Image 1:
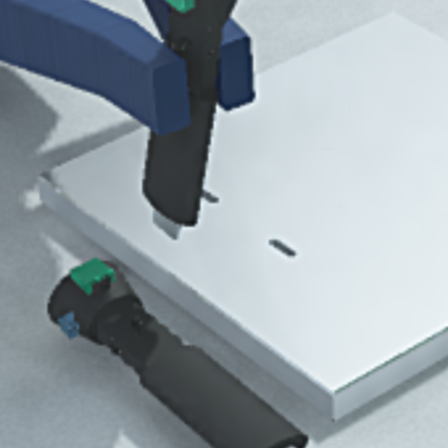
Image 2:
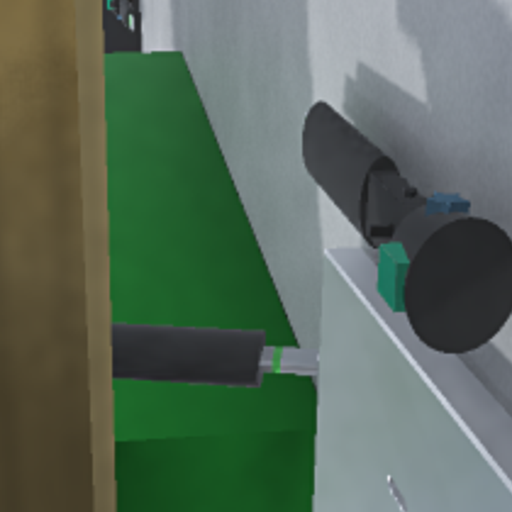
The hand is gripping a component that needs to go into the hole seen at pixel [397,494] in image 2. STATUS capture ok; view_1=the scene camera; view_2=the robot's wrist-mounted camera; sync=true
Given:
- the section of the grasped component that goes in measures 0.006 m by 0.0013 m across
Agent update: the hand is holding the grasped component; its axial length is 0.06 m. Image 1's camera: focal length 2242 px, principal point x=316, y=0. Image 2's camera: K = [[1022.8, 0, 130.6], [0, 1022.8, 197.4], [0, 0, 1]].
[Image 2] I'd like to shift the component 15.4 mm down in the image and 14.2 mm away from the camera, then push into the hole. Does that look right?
Not yet. Tilt the component's back end 8° down in the image and 15° toward the camera, pivoting on its leading end. Roll it 8° clockwise, as seen from its back end. Then make that move, and slide it straight in.
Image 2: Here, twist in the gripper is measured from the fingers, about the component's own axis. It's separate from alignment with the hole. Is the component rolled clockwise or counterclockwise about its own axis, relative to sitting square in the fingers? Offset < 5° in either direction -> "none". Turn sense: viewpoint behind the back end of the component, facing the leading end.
counterclockwise
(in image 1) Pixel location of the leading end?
x=165, y=229
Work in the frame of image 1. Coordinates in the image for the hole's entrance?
x=282, y=247
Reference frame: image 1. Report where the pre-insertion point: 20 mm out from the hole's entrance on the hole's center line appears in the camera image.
x=275, y=149
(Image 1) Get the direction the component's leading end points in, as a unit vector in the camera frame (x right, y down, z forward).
[-0.14, 0.74, 0.66]
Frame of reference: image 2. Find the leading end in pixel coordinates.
x=318, y=361
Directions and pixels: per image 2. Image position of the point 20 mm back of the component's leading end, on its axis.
x=139, y=351
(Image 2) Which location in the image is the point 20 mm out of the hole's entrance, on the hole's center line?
x=233, y=505
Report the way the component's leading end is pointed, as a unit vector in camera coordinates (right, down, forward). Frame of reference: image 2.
[0.98, 0.03, -0.20]
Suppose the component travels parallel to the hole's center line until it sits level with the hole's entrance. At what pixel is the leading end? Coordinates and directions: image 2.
x=421, y=355
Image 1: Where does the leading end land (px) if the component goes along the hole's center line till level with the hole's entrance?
x=171, y=286
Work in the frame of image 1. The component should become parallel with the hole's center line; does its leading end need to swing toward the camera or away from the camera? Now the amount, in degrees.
toward, 13°
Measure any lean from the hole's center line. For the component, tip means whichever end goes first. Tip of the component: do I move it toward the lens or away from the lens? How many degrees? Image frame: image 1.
Toward the lens, 13°
